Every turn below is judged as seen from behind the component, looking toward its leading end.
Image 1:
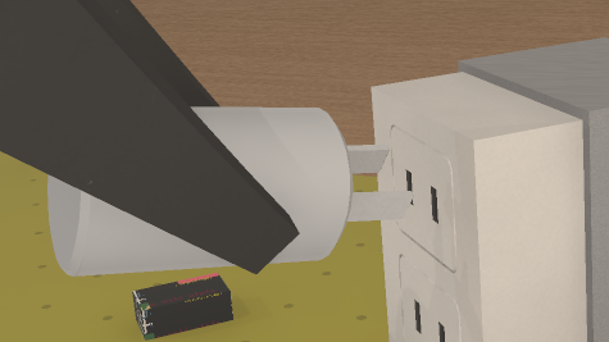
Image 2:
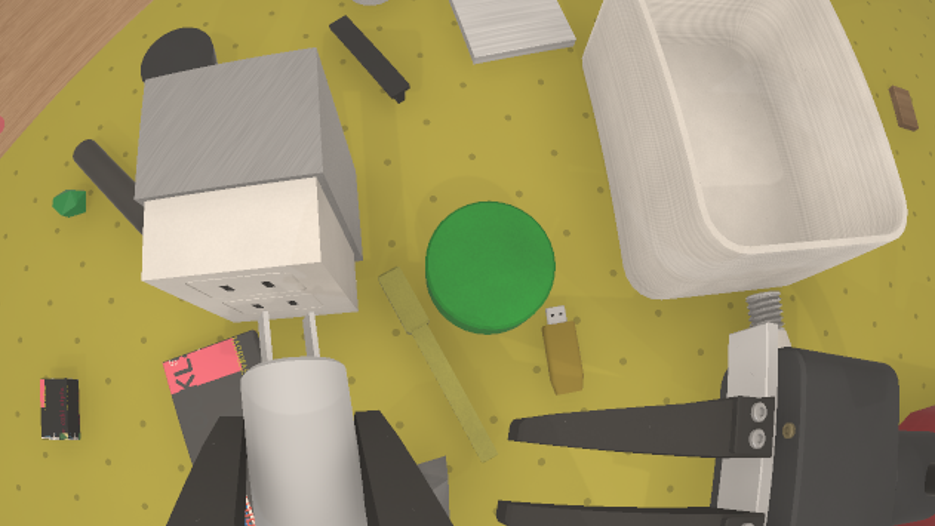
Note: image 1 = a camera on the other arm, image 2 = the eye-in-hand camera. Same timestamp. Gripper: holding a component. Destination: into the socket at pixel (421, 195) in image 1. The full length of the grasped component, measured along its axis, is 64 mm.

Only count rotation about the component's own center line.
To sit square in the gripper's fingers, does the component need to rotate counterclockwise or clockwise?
Counterclockwise
